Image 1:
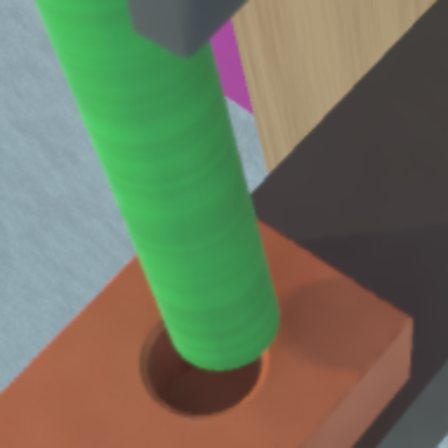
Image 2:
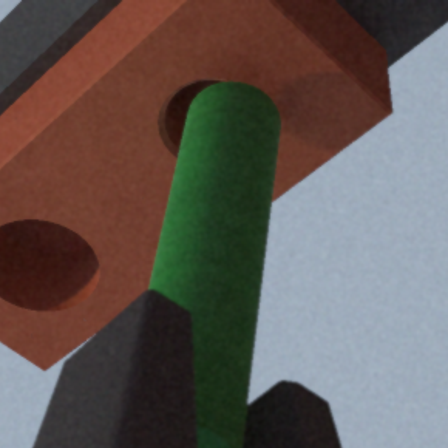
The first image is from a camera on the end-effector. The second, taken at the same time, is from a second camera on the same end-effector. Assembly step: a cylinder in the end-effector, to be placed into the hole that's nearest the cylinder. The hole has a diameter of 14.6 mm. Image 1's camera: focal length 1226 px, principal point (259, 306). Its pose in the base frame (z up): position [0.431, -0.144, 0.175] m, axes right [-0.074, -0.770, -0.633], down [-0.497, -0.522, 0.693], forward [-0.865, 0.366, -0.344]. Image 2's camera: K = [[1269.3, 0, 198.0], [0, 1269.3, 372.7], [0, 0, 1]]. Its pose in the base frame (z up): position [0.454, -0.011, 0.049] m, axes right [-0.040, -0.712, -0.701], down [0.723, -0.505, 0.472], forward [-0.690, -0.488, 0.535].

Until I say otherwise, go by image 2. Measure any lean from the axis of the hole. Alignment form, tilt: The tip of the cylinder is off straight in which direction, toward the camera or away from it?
The tip is off straight by 3° away from the camera.
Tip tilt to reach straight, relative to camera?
3° toward the camera.
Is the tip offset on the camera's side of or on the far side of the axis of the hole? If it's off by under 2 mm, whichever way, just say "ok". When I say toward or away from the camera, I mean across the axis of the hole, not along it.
camera's side
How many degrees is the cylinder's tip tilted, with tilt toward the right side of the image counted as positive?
4°
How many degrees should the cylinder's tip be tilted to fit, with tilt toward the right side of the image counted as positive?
-4°
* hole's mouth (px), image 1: (204, 359)
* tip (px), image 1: (224, 321)
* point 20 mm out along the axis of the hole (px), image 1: (183, 275)
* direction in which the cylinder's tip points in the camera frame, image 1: [0.15, 0.54, 0.83]
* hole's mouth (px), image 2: (212, 125)
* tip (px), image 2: (233, 123)
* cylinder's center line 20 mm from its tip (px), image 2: (220, 203)
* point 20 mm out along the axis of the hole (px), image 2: (207, 210)
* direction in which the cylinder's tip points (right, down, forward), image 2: [0.11, -0.68, 0.73]
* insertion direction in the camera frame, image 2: [0.04, -0.72, 0.69]
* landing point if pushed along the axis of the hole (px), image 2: (234, 109)
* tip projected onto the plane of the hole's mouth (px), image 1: (227, 335)
